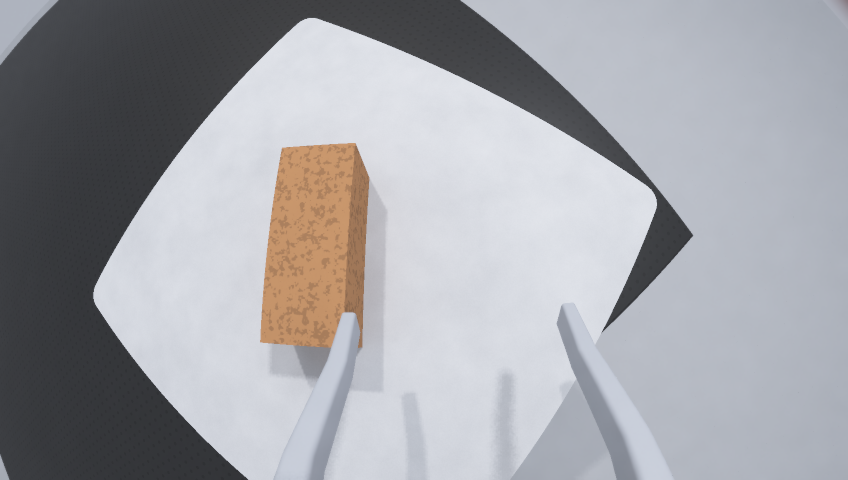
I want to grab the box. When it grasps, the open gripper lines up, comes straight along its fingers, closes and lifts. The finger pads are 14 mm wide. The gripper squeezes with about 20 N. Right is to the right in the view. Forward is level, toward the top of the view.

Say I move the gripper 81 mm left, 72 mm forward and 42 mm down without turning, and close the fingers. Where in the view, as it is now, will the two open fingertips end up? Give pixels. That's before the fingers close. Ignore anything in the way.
[256, 210] and [393, 202]

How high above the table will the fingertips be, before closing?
29 mm

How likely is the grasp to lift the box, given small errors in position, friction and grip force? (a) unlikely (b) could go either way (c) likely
c

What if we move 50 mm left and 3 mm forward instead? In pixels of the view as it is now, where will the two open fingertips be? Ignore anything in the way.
[259, 312] and [450, 311]

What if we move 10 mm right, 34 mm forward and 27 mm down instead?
[388, 262] and [555, 255]

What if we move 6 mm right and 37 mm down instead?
[383, 327] and [548, 319]
